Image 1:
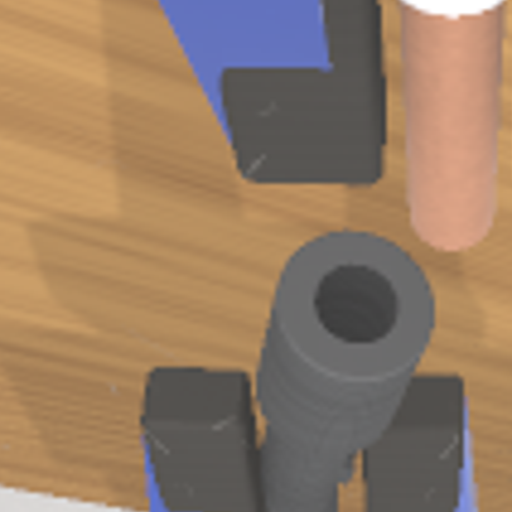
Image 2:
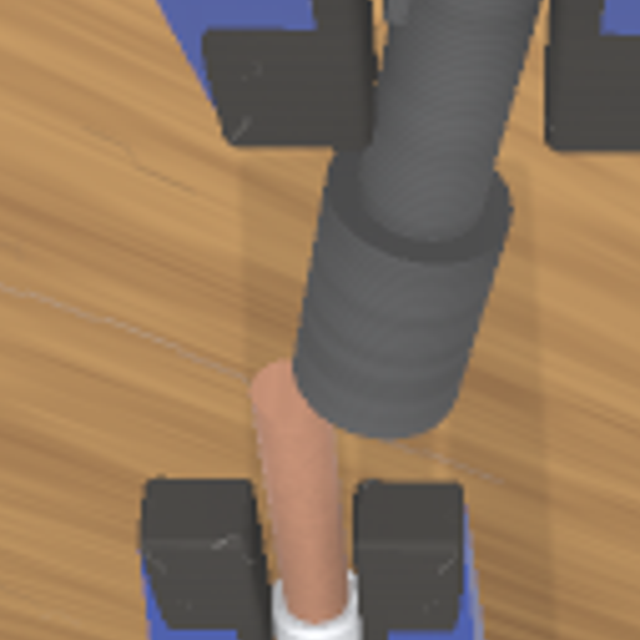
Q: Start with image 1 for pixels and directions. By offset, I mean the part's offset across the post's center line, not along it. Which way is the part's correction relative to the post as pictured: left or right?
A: Right
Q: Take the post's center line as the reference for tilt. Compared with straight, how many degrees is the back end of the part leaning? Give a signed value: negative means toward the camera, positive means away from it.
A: +1.7°
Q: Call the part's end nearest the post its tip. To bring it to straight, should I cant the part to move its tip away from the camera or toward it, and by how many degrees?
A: Tip away from the camera, 1.7°
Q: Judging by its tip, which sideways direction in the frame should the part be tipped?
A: Left
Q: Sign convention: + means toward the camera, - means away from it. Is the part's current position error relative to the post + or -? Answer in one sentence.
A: The error is +.
